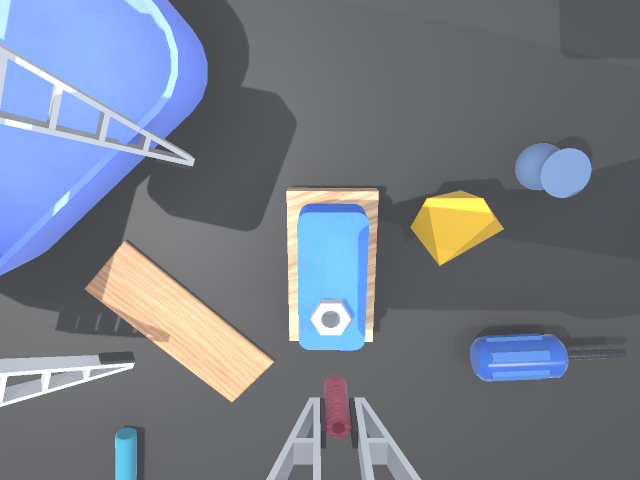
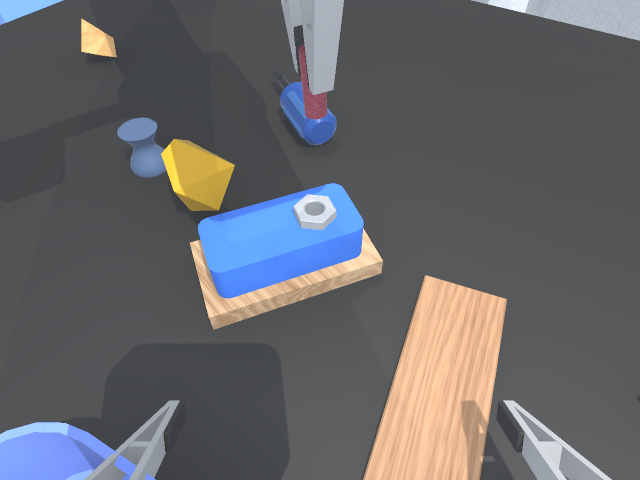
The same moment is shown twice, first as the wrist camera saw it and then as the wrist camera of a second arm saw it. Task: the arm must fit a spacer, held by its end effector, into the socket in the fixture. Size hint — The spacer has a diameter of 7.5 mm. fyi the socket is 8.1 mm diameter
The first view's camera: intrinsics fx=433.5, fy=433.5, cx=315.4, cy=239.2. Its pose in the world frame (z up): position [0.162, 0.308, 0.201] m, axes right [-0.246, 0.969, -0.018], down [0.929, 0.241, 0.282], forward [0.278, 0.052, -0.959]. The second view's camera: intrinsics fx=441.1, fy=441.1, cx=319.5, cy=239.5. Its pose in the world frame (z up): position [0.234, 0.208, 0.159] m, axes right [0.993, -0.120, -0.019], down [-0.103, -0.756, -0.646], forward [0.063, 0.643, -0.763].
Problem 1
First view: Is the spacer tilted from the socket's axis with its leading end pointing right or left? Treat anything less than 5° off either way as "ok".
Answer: ok

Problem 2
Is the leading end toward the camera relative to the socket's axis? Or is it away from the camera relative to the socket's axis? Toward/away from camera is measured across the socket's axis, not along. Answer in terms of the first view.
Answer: Away
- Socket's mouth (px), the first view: (330, 320)
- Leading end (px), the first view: (335, 384)
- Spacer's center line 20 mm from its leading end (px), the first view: (338, 423)
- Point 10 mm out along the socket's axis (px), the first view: (331, 331)
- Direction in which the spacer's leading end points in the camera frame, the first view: [0.00, -0.24, 0.97]
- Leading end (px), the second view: (316, 112)
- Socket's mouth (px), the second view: (314, 207)
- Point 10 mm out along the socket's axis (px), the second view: (313, 189)
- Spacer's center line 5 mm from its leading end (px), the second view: (315, 99)
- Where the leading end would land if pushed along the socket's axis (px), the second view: (318, 204)
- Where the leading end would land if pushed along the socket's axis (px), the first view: (332, 324)
